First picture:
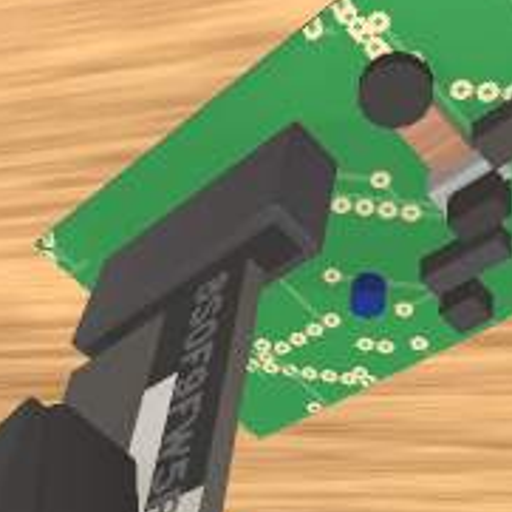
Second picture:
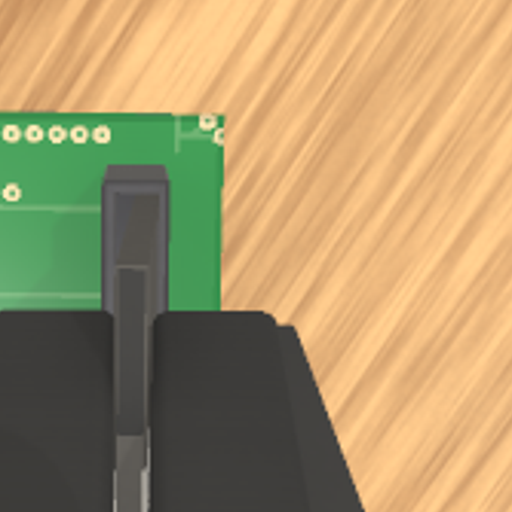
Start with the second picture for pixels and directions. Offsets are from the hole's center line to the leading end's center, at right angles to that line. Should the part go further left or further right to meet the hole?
left
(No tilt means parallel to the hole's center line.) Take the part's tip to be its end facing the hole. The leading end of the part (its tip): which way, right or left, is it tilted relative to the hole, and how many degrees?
Right, 2°
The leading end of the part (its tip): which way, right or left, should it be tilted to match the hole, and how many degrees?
Left, 2°
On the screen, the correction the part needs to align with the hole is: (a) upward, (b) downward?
(b) downward
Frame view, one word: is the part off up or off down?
up
